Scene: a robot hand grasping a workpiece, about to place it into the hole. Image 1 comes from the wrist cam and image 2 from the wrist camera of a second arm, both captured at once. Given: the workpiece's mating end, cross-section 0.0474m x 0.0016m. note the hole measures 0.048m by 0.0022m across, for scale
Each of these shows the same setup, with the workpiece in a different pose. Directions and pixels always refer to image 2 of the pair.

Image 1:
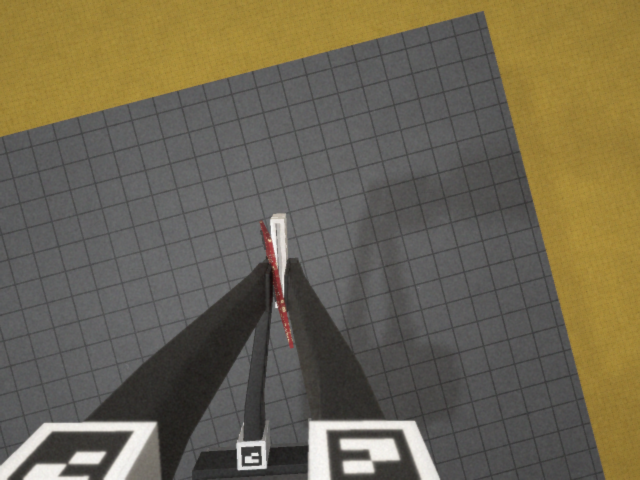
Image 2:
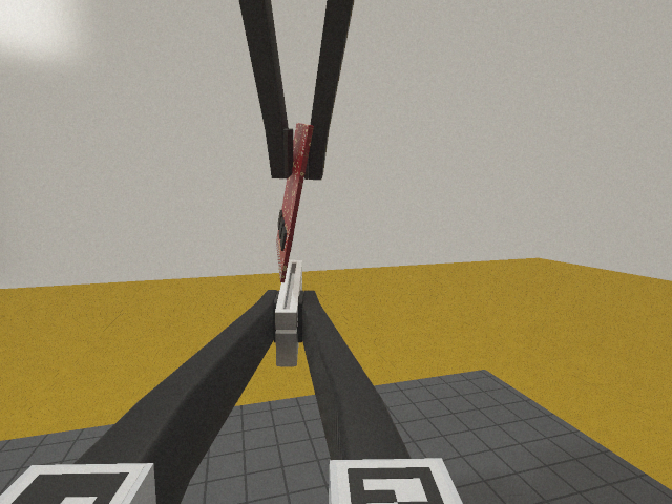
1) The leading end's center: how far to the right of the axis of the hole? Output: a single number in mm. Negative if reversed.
-4.6

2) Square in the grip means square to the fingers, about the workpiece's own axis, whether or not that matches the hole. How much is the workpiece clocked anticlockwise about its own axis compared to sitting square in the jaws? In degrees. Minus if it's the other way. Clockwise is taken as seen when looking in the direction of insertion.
11
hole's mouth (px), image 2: (290, 282)

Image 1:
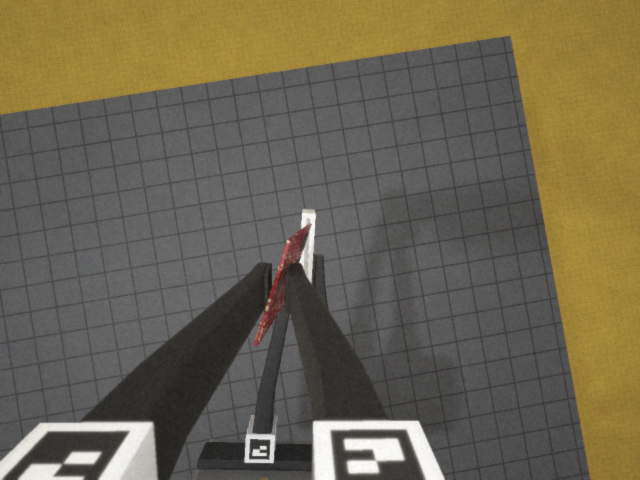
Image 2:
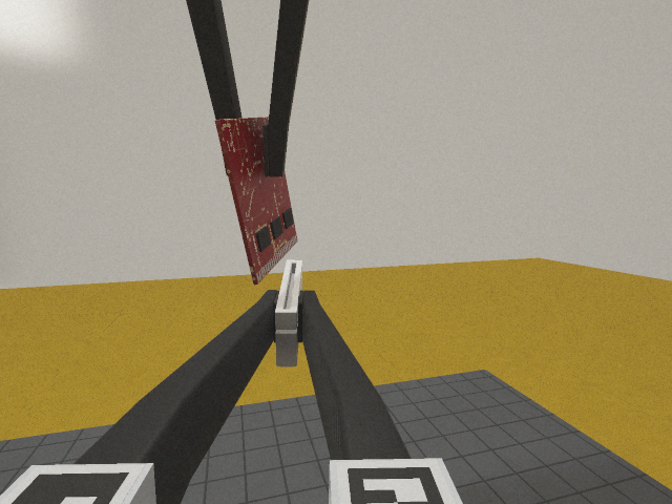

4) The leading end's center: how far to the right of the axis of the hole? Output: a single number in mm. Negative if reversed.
-4.8

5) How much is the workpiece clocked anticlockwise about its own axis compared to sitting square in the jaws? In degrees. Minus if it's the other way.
-17
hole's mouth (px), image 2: (290, 282)

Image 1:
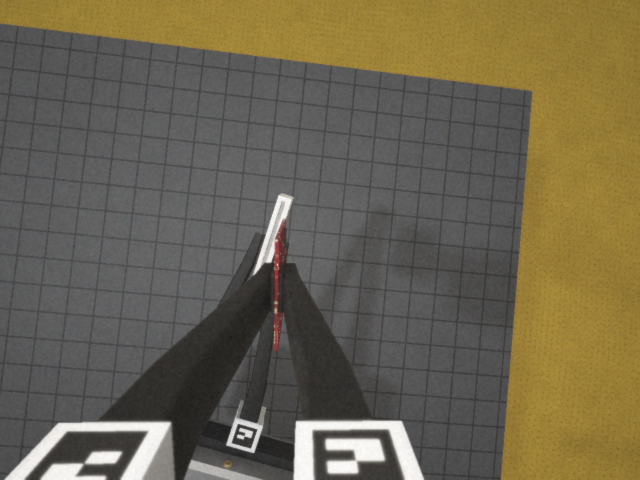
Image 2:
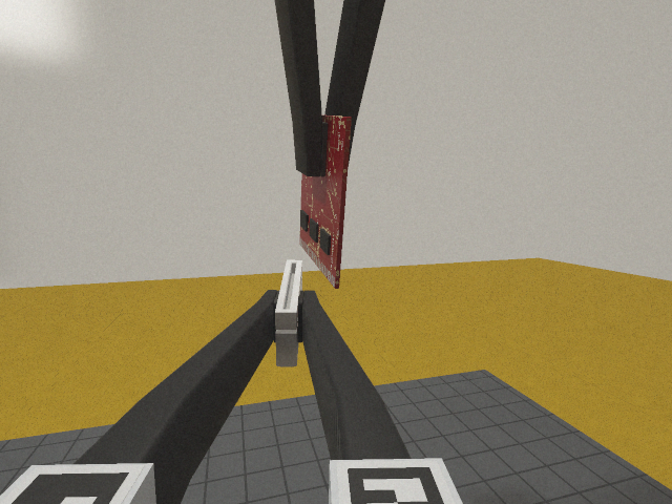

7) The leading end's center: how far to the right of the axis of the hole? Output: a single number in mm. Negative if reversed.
10.6

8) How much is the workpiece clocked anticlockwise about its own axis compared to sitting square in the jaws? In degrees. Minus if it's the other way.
0
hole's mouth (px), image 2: (290, 282)

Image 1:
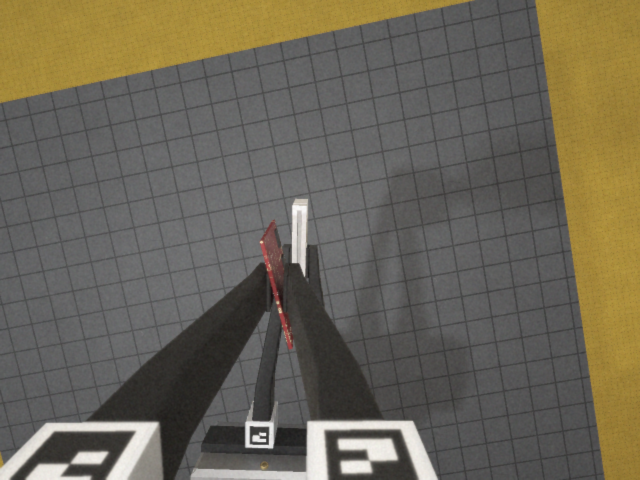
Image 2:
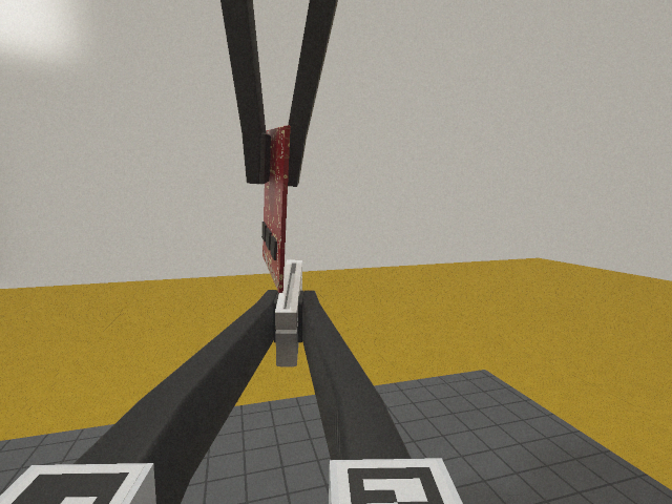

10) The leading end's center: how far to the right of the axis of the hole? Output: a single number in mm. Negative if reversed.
-7.9

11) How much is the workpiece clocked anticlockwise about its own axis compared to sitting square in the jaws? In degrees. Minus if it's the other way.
15
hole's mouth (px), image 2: (290, 282)

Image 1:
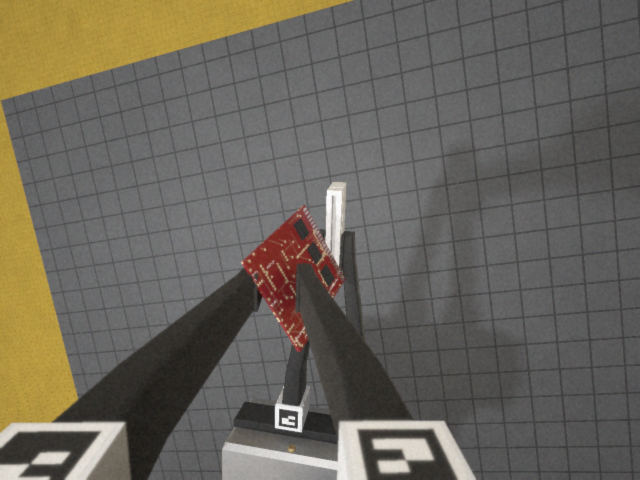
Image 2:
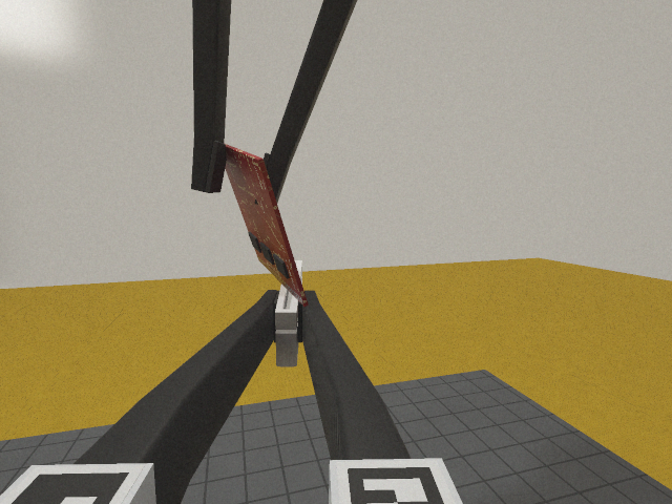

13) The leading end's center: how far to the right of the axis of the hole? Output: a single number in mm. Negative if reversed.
-4.1

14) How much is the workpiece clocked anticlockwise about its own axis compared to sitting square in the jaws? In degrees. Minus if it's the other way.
33
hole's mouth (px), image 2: (290, 282)
